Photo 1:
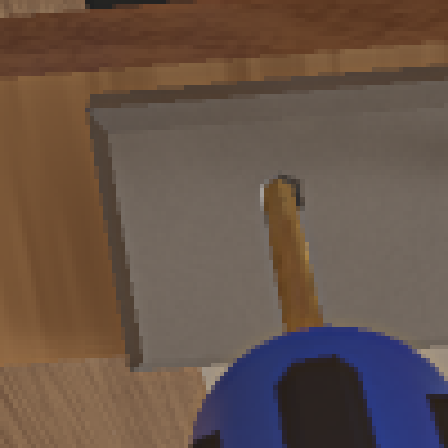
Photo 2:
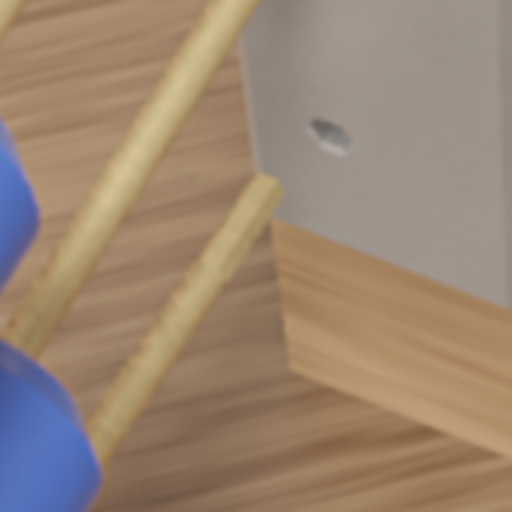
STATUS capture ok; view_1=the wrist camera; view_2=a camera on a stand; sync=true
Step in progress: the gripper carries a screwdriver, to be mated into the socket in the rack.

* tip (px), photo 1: (278, 194)
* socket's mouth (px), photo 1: (282, 196)
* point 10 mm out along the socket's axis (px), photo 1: (281, 236)
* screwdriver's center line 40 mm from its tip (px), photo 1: (314, 381)
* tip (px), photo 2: (269, 184)
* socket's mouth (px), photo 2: (330, 136)
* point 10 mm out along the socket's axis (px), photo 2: (273, 231)
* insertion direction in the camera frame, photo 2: [0.43, -0.81, 0.40]
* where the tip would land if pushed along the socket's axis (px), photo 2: (303, 127)
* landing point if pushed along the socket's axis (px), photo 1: (278, 171)

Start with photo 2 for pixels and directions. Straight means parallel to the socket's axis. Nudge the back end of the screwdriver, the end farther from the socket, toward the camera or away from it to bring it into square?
Away from it

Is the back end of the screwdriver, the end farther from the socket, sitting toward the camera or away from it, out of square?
Toward the camera

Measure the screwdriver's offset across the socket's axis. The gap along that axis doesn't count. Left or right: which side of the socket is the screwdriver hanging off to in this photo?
left

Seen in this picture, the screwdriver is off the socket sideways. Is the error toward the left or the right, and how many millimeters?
Toward the left, 2 mm

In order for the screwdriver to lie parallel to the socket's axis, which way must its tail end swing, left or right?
right

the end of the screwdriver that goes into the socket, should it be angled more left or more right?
left

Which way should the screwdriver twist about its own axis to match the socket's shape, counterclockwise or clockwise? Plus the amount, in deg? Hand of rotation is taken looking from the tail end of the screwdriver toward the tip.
Can't tell exactly from this view: probably between 14 degrees clockwise and 19 degrees counterclockwise. I'd look again from closer, or from another side.

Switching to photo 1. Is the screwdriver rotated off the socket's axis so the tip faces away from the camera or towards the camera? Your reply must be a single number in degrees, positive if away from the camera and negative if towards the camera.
1

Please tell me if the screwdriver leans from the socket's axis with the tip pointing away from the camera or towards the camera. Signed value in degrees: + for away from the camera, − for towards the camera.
1
